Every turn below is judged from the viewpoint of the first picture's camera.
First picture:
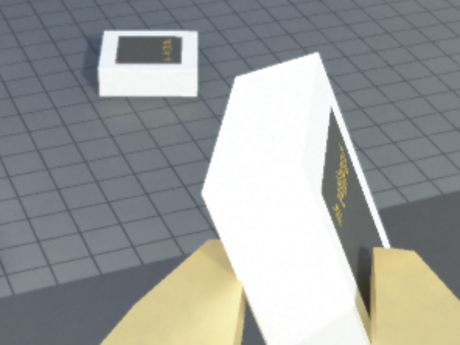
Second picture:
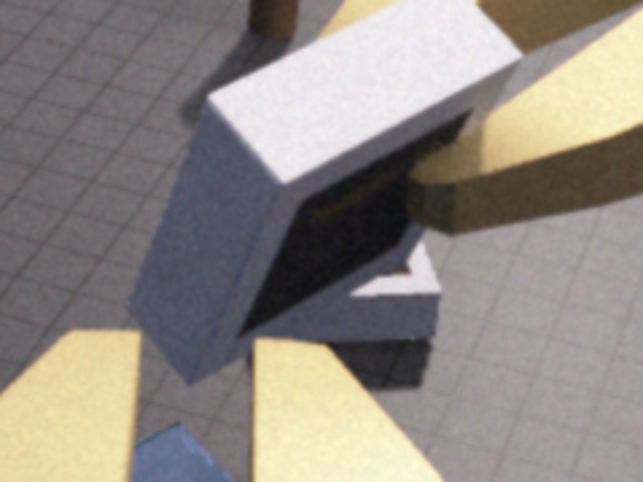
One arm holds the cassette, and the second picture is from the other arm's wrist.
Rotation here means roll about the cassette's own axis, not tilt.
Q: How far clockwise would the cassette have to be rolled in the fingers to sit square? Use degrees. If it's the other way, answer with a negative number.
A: 22
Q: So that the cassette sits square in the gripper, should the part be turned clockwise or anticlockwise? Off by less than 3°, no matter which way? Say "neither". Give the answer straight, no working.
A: clockwise
